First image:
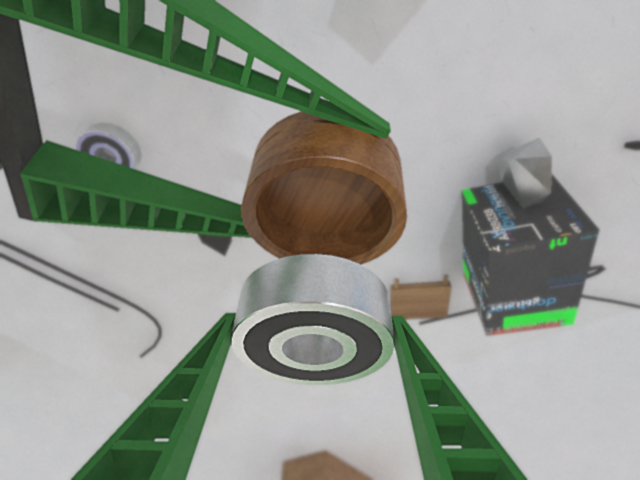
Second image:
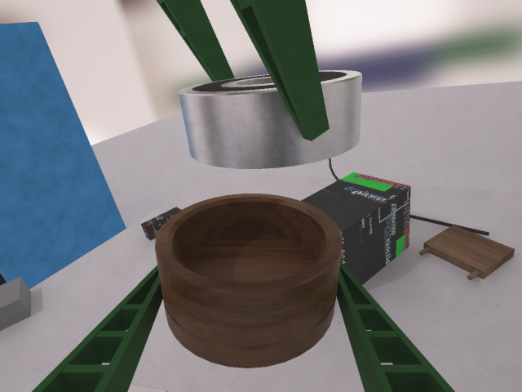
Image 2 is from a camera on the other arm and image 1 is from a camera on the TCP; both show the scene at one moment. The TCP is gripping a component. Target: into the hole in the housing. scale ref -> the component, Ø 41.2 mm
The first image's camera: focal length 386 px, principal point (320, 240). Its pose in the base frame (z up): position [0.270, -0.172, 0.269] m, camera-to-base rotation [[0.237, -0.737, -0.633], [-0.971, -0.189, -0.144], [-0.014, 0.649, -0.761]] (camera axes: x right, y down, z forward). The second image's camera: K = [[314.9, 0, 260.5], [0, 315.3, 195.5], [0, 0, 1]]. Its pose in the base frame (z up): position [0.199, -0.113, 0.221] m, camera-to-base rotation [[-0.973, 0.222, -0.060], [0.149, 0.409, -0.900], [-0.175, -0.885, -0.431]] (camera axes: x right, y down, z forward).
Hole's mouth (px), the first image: (323, 222)
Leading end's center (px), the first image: (314, 304)
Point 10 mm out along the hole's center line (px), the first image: (321, 248)
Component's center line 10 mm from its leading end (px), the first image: (313, 335)
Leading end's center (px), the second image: (273, 140)
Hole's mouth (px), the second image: (249, 229)
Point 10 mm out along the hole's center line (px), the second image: (249, 197)
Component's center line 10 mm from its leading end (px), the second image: (269, 98)
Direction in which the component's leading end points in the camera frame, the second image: [0.09, 0.91, 0.41]
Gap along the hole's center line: 25.0 mm
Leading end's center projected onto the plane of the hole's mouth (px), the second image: (271, 227)
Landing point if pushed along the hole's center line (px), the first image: (319, 235)
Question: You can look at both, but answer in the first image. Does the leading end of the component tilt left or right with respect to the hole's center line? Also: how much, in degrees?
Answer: 2 deg left
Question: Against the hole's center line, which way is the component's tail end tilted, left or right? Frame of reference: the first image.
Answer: Right
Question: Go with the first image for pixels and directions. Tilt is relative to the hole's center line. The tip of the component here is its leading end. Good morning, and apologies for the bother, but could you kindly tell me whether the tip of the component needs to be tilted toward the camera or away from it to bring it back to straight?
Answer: Toward
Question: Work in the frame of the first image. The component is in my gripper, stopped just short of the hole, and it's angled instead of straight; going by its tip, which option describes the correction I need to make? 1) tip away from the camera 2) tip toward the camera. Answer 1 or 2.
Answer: 2
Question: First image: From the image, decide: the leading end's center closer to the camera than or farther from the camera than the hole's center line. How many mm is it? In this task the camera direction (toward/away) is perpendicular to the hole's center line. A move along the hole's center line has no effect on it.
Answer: 6.3 mm farther
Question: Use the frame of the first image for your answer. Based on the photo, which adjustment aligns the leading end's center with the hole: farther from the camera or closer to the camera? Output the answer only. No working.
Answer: Closer
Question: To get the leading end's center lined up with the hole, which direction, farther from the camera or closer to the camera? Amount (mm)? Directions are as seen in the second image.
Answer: 1.2 mm closer
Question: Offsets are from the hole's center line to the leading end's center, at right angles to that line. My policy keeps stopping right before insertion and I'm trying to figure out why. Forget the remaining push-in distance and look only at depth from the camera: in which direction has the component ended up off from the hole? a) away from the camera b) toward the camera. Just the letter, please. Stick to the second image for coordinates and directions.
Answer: a
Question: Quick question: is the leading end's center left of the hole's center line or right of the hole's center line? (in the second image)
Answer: Right
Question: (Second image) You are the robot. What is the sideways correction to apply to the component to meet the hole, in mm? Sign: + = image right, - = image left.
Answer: -6.2 mm
